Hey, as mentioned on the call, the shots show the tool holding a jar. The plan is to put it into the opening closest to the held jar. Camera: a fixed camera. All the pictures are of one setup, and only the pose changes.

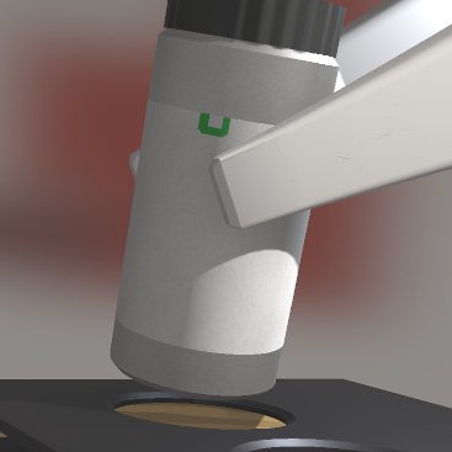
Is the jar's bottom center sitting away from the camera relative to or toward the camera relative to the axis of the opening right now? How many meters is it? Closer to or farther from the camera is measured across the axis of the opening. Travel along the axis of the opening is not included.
Away, 0.0027 m

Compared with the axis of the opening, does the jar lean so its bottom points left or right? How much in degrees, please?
Left, 5°

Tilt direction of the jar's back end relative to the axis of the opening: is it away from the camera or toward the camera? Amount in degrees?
Toward, 9°

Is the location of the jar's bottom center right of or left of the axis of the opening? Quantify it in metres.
Left, 0.0034 m

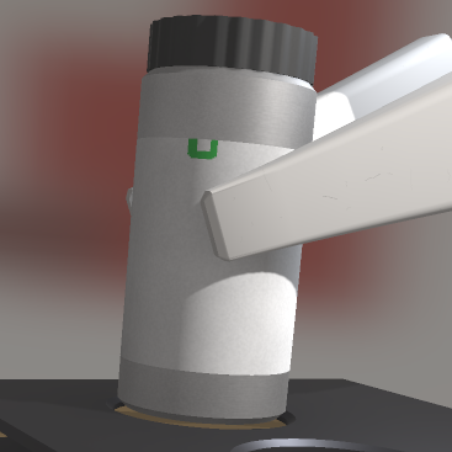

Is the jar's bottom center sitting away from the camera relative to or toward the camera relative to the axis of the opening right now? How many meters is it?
0.0000 m

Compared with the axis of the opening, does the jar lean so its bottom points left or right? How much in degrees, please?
0°

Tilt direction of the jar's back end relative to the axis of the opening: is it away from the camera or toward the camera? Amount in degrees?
0°

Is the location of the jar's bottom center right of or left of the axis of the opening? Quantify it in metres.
0.0000 m

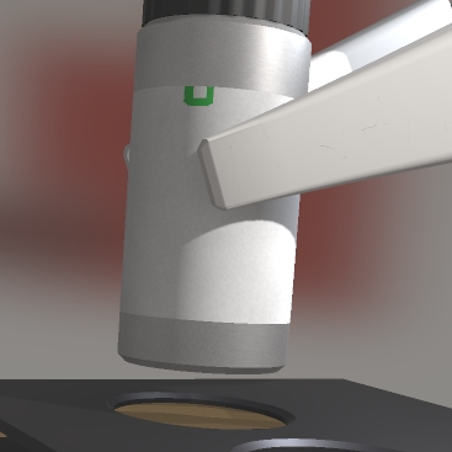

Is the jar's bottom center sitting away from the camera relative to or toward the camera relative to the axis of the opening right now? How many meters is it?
Away, 0.0003 m

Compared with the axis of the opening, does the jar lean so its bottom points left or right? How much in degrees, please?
Right, 1°

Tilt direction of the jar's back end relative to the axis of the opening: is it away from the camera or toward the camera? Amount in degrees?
Away, 2°

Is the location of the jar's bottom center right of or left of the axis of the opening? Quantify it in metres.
Left, 0.0009 m

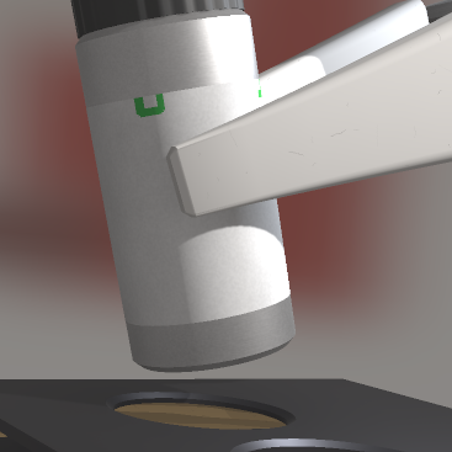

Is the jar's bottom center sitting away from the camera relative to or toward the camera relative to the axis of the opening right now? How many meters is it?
Away, 0.0078 m

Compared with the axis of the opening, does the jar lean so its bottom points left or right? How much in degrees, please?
Right, 14°

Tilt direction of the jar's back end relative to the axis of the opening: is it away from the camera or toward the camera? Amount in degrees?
Toward, 6°

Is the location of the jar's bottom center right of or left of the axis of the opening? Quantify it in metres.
Right, 0.0024 m

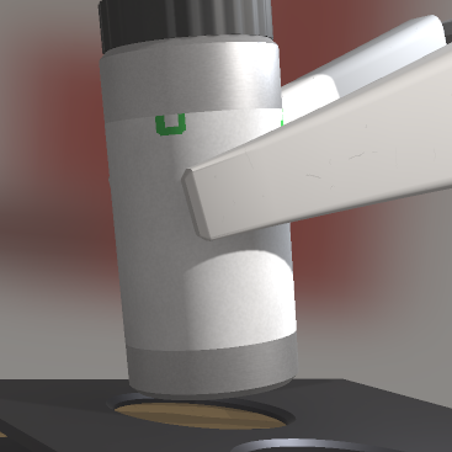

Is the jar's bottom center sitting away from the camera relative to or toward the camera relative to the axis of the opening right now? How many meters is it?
Toward, 0.0013 m

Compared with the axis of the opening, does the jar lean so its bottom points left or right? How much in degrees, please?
Right, 9°

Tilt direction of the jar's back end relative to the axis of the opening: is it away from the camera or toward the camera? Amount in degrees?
Toward, 3°

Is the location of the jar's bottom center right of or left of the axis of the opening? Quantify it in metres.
Right, 0.0031 m

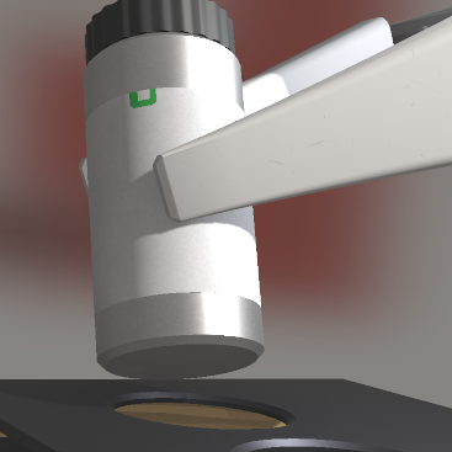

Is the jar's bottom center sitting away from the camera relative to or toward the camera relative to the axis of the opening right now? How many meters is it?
Away, 0.0019 m

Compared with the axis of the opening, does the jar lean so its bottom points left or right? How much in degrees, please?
Right, 9°

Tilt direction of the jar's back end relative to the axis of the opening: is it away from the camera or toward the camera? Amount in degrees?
Away, 21°

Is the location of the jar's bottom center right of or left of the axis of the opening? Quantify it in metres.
Left, 0.0065 m

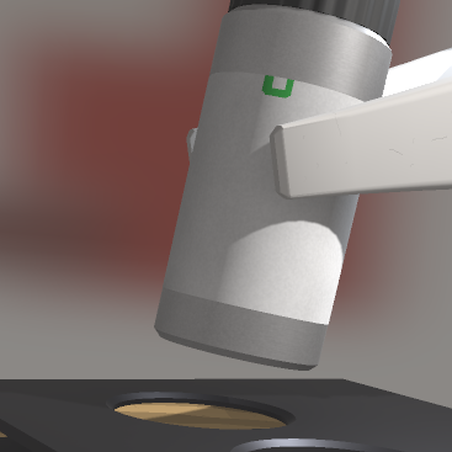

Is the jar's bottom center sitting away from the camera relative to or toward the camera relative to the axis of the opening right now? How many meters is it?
Away, 0.0027 m

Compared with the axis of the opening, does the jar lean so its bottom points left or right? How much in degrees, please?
Left, 8°

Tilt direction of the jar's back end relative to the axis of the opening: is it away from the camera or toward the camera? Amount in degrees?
Away, 2°

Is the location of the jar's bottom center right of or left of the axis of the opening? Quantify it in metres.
Right, 0.0079 m

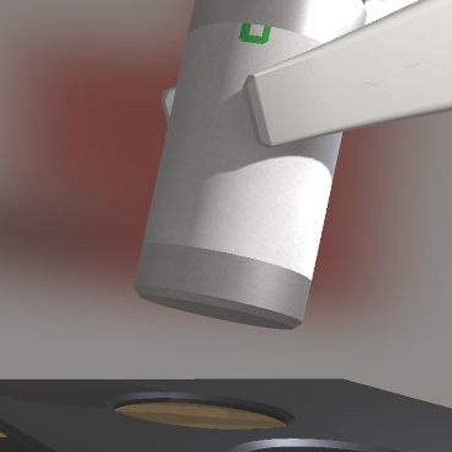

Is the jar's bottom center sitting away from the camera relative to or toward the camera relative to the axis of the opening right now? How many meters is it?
Toward, 0.0025 m

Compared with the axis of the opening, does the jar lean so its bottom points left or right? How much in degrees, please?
Left, 7°

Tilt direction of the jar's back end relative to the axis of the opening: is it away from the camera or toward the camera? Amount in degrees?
Away, 9°

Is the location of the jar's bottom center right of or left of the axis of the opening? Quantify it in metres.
Right, 0.0019 m
